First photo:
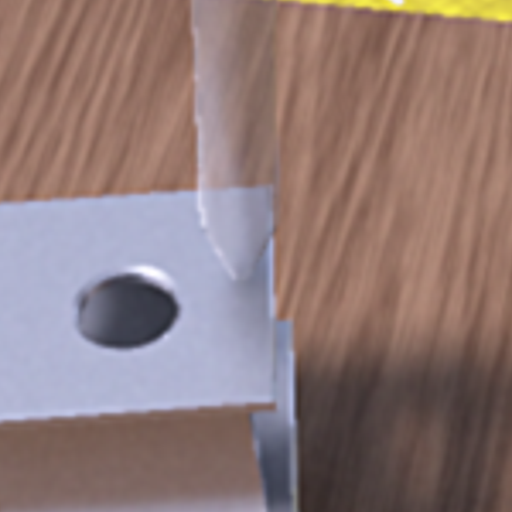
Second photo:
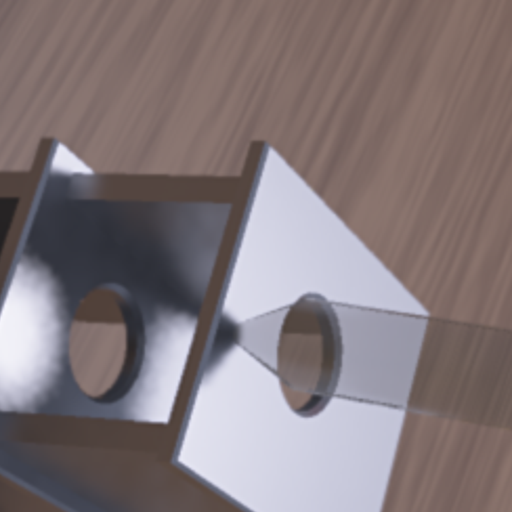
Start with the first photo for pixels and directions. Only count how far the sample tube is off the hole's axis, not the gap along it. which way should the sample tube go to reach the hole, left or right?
left
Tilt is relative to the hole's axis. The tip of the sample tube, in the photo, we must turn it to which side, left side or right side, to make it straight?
right
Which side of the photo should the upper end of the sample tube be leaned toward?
The left.
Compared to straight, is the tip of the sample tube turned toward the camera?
Yes
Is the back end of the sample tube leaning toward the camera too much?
No
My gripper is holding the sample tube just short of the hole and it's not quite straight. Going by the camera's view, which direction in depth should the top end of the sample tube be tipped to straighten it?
Toward the camera
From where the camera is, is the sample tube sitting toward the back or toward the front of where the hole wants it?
back
